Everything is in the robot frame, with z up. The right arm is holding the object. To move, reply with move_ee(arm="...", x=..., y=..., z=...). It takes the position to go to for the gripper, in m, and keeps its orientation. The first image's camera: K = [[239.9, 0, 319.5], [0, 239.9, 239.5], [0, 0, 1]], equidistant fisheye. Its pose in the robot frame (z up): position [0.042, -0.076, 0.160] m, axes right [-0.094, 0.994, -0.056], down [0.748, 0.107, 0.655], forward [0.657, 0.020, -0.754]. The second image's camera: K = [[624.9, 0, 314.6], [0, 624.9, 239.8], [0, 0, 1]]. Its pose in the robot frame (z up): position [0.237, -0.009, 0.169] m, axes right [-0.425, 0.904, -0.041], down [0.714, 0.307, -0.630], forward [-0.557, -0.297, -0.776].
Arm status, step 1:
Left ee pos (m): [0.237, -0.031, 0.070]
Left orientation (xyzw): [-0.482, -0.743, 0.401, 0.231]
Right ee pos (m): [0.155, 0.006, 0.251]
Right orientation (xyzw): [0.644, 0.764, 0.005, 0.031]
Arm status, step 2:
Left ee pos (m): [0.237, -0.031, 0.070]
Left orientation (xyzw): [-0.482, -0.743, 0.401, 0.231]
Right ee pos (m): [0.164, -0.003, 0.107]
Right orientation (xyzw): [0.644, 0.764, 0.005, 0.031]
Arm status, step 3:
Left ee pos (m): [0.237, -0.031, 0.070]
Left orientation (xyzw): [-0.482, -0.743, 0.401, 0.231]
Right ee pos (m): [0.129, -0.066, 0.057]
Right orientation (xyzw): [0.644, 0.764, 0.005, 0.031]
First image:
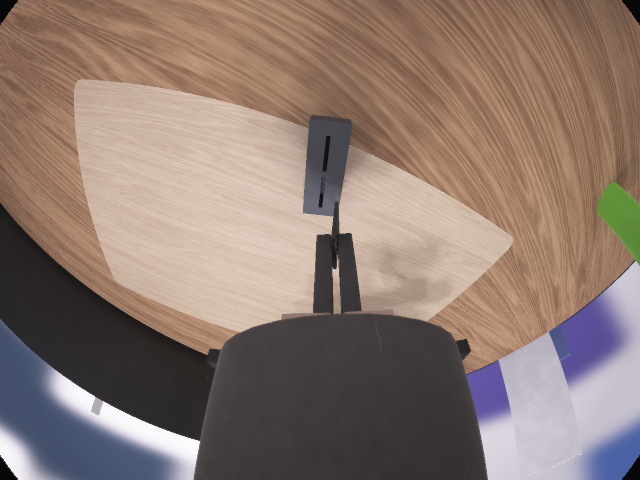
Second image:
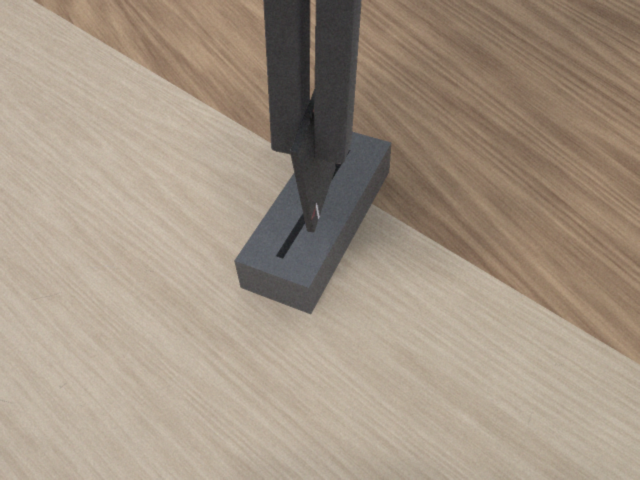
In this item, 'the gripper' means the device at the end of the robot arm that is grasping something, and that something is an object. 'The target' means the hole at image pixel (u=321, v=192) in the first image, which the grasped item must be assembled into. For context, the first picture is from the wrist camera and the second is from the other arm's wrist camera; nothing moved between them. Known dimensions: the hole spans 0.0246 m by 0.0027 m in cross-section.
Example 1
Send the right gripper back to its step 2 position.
move_ee(arm="right", x=0.164, y=-0.003, z=0.107)
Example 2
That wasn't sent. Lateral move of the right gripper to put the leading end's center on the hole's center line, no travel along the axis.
move_ee(arm="right", x=0.126, y=-0.077, z=0.057)
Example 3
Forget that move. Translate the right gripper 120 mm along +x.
move_ee(arm="right", x=0.249, y=-0.066, z=0.057)
